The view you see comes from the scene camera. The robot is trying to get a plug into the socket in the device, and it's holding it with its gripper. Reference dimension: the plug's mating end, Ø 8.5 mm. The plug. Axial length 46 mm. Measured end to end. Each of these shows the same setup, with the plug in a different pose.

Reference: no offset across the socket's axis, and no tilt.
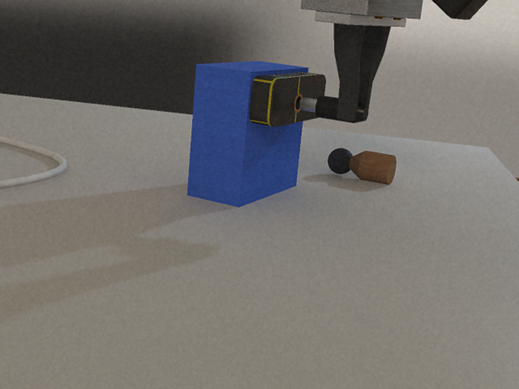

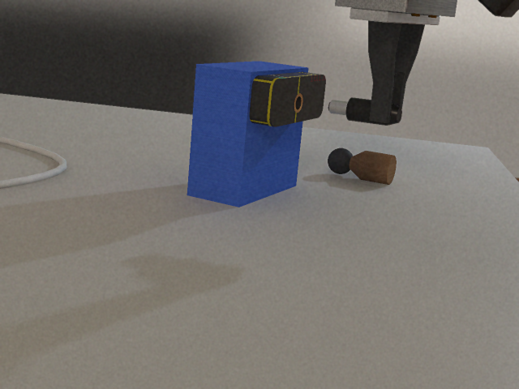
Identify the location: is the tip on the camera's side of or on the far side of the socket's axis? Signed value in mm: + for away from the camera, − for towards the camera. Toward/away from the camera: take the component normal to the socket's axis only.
-10.4
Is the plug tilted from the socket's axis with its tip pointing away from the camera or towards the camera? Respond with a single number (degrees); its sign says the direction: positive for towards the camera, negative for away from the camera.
-1
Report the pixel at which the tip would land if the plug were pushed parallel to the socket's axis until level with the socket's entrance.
[292, 100]
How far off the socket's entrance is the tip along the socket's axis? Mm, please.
26.9 mm

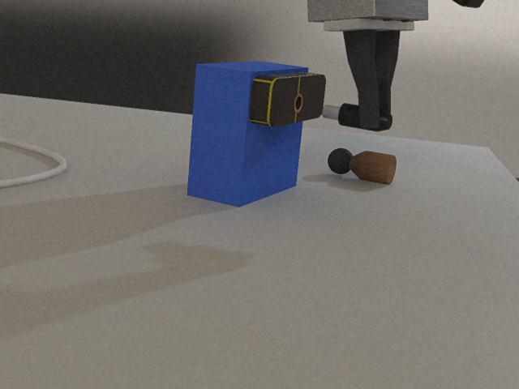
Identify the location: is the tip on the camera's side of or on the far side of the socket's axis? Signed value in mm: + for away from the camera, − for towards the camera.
-0.9
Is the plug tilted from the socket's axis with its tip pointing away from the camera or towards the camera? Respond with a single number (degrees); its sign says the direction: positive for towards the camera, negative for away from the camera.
-3
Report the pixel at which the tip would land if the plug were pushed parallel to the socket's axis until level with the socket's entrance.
[297, 106]
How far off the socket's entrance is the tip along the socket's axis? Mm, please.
19.0 mm

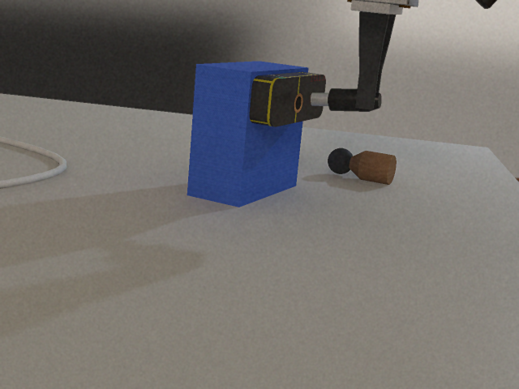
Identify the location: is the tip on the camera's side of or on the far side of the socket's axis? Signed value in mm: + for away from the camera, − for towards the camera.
-0.4
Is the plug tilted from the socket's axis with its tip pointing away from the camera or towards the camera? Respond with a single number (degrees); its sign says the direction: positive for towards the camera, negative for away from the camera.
5
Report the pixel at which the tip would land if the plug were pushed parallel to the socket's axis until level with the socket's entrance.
[299, 97]
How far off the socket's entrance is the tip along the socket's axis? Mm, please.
8.5 mm

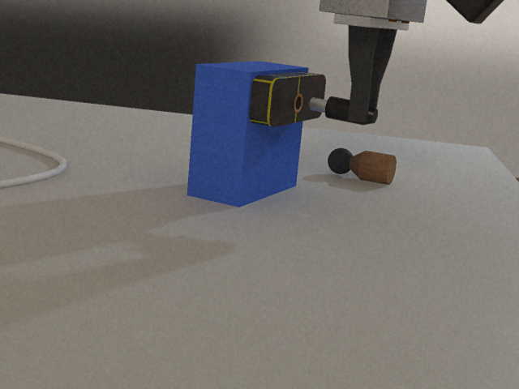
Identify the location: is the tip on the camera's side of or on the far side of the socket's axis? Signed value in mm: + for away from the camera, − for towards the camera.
6.8
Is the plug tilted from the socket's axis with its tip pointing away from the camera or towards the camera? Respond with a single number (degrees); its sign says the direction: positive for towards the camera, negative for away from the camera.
1
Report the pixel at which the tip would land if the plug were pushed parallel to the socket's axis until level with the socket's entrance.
[302, 102]
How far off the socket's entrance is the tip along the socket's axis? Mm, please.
5.4 mm

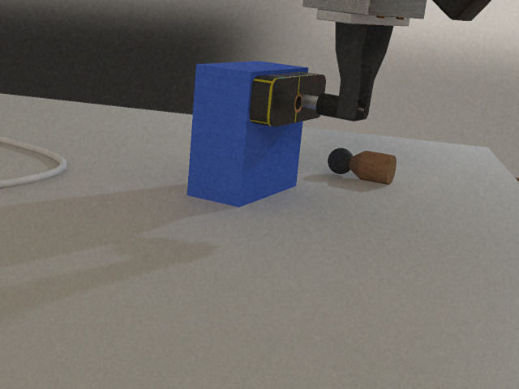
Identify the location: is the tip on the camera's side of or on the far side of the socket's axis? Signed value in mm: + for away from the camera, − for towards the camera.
3.0
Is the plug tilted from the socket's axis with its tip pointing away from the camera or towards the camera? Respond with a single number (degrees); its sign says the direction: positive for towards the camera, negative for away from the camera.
-1
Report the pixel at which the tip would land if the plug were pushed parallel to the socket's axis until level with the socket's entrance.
[300, 100]
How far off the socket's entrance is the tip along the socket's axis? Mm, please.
0.8 mm
